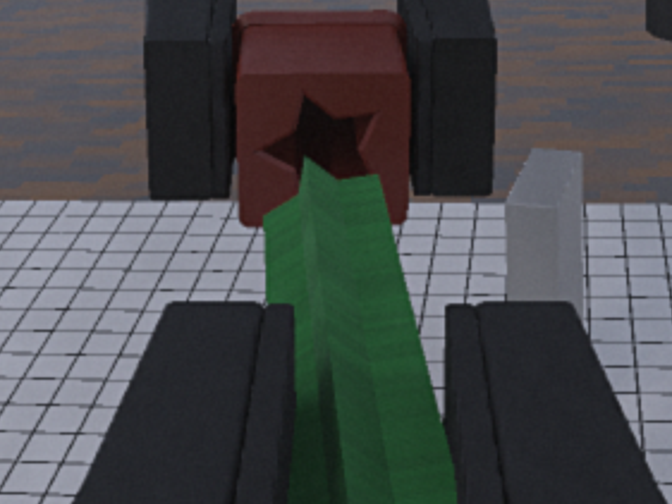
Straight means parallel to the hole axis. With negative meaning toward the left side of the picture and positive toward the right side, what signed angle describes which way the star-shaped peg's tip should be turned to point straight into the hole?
+2°
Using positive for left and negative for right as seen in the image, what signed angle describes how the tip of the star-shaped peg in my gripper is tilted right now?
2°
